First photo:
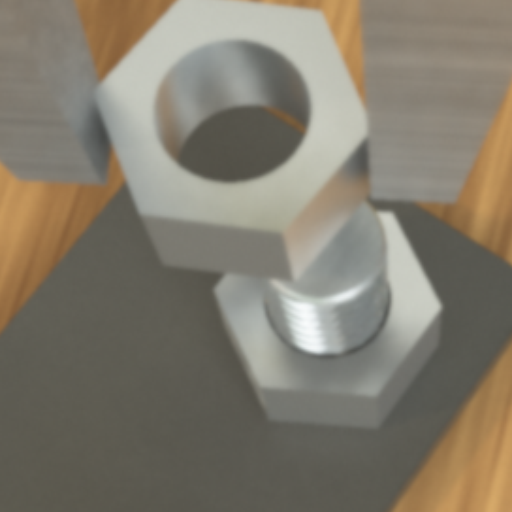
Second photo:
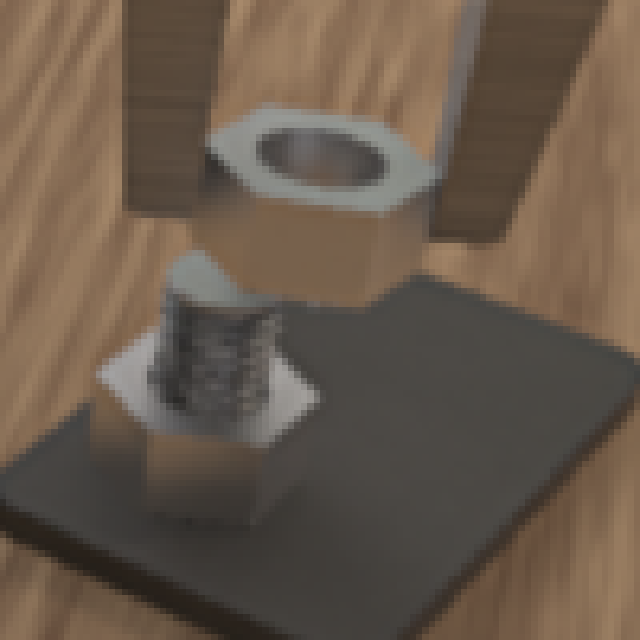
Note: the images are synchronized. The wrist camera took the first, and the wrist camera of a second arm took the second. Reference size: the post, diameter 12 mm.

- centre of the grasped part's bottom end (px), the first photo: x=248, y=170
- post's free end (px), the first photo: x=321, y=241
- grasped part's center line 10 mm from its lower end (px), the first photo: x=232, y=111
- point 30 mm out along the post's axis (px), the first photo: x=298, y=45
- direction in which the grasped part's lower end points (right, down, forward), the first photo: [-0.01, 0.24, 0.97]
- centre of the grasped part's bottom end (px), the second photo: x=301, y=253
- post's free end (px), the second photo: x=226, y=277
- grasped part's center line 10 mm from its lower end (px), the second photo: x=321, y=159
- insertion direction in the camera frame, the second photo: [-0.04, 0.81, 0.59]
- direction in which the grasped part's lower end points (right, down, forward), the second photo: [-0.06, 0.82, 0.57]
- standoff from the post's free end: 5.5 mm
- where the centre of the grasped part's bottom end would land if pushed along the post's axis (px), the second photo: x=292, y=302
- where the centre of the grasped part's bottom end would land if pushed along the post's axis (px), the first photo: x=254, y=200
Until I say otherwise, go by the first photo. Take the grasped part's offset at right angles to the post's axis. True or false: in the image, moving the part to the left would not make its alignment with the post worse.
False
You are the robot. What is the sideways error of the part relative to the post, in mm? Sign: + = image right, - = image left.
-5.2 mm
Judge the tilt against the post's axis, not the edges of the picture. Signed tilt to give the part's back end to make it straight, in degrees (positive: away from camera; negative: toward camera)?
+2°
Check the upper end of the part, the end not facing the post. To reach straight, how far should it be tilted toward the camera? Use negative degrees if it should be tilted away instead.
-2°
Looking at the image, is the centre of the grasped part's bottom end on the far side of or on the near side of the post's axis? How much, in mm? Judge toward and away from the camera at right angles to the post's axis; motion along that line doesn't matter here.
far side, 4.8 mm
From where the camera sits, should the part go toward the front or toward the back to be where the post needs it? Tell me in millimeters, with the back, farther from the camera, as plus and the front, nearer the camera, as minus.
-4.8 mm
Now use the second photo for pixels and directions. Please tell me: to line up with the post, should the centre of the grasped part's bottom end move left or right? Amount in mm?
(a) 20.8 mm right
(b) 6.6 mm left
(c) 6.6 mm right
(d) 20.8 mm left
b
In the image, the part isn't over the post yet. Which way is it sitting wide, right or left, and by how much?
Right, 6.6 mm
